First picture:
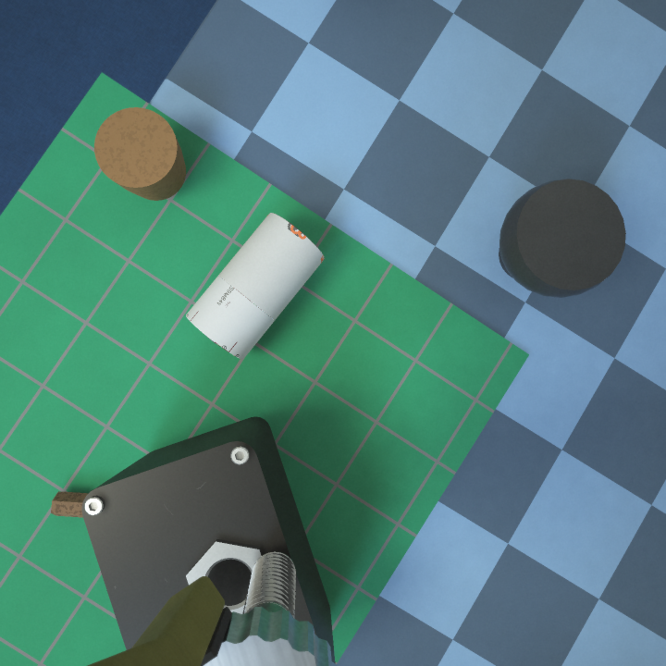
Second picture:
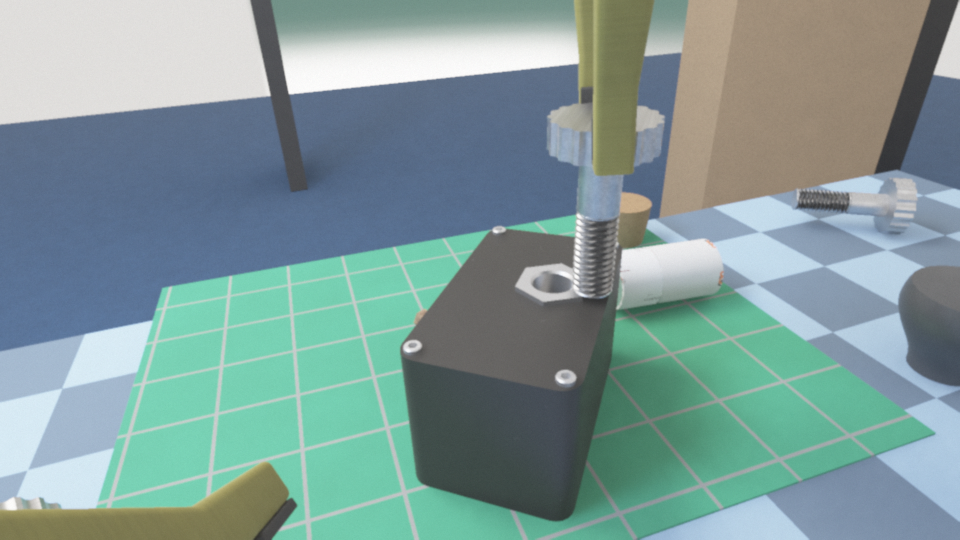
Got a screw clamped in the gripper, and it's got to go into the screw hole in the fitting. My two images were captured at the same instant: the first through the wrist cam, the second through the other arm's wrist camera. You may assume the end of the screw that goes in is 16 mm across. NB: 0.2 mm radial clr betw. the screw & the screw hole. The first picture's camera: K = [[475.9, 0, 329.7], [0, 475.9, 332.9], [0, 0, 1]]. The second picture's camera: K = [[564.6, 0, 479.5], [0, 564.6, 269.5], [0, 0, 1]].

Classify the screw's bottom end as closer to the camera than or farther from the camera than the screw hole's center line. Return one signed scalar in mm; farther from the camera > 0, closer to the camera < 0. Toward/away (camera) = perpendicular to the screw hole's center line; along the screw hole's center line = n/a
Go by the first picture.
-7.3
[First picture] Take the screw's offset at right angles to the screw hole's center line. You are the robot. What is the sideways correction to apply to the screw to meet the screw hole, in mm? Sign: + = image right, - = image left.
-14.5 mm
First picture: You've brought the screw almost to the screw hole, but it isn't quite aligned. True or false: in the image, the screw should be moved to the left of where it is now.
True
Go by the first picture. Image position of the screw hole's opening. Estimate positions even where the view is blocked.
(229, 583)
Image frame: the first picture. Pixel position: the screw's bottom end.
(274, 572)
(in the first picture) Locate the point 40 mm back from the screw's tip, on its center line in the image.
(265, 643)
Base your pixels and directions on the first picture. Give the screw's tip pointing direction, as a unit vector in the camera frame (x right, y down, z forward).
[-0.06, 0.02, 1.00]
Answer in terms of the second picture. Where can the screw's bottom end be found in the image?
(592, 288)
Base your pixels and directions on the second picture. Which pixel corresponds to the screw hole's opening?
(552, 281)
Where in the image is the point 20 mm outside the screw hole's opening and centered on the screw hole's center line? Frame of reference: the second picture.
(554, 237)
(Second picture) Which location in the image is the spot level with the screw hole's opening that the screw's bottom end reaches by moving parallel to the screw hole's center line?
(591, 289)
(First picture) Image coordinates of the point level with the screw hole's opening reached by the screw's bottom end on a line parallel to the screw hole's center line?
(274, 572)
